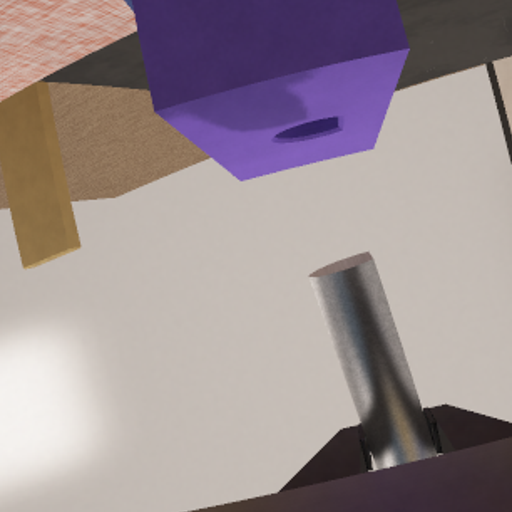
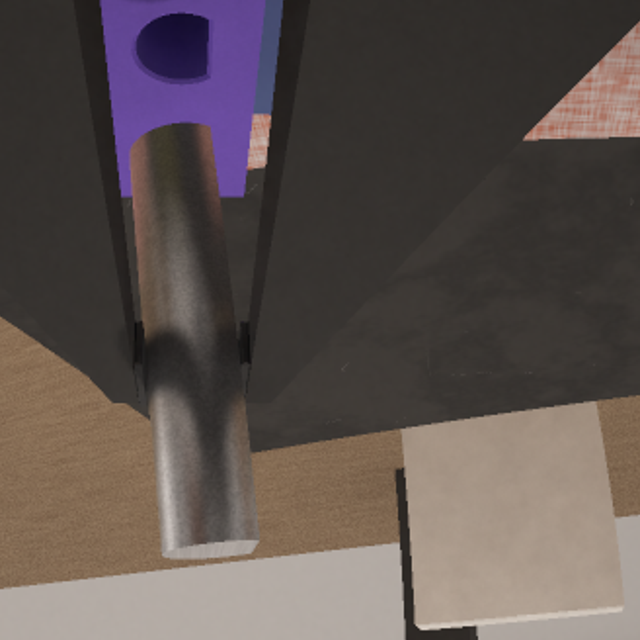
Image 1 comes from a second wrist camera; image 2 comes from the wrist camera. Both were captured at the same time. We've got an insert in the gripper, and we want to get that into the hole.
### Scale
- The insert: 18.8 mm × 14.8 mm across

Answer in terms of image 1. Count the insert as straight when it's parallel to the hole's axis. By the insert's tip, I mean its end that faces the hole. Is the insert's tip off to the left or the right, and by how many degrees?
The left, 5°
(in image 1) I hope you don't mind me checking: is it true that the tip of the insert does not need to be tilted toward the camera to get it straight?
Yes
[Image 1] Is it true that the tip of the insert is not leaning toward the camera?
No
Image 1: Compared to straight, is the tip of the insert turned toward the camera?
Yes
